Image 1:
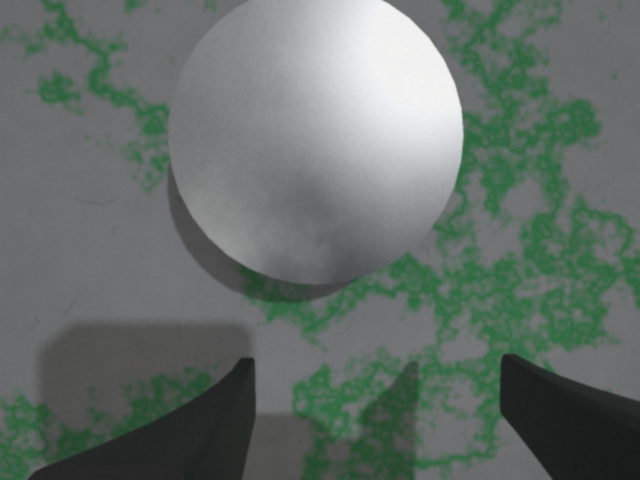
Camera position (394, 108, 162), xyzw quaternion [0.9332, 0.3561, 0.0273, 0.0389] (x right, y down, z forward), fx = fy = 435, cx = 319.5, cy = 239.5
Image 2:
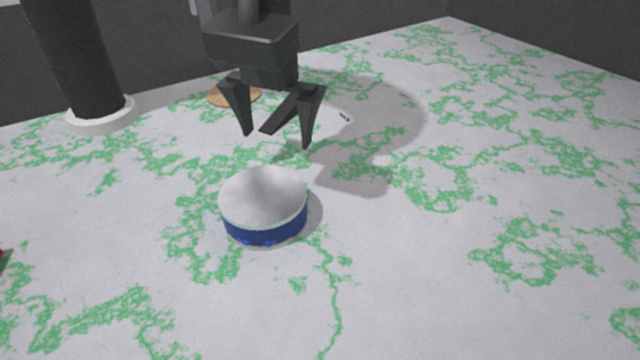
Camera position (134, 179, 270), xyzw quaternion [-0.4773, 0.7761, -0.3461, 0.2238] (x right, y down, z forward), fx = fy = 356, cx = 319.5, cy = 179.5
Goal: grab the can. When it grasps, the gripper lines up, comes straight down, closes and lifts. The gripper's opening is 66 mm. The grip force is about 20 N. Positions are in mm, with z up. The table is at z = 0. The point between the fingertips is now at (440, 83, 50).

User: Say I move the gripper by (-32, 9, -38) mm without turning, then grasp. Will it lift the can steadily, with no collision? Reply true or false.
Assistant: false

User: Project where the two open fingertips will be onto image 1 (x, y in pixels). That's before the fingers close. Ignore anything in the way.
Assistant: (216, 264) and (406, 262)
